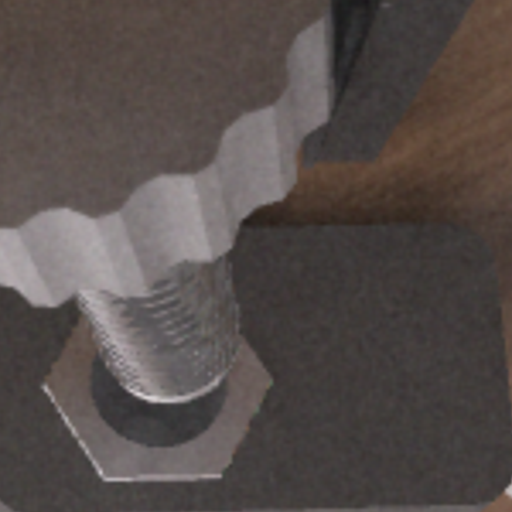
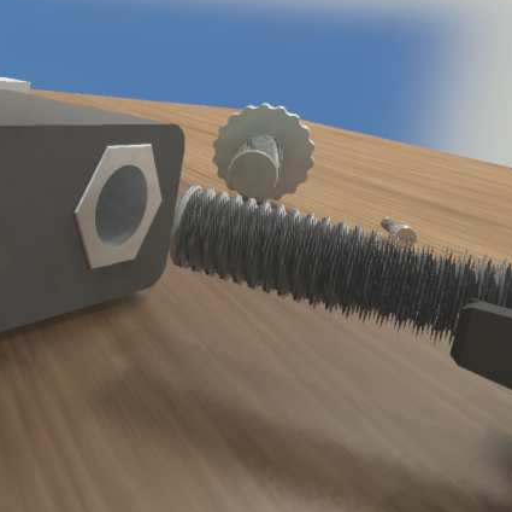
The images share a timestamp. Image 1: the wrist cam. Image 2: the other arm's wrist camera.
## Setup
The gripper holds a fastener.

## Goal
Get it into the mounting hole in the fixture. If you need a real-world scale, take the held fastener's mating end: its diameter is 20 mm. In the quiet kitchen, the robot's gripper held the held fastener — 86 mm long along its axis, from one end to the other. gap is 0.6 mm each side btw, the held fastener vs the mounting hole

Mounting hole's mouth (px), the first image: [158, 381]
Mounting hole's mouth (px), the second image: [122, 206]
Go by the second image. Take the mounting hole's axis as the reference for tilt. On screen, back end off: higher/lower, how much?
Higher, 2°
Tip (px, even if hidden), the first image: [172, 339]
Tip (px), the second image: [184, 224]
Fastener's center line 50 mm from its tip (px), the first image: [114, 169]
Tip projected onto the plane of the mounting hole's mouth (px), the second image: [122, 204]
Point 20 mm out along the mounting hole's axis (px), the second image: [190, 228]
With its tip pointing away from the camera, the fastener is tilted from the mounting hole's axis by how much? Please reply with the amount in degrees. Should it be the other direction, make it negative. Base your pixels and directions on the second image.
-13
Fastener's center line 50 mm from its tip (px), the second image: [425, 290]
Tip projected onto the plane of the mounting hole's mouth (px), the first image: [160, 383]
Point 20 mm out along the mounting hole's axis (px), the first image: [171, 333]
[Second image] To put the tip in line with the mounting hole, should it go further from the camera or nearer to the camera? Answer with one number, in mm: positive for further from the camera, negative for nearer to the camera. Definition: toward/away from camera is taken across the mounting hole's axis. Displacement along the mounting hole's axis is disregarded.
+0.3
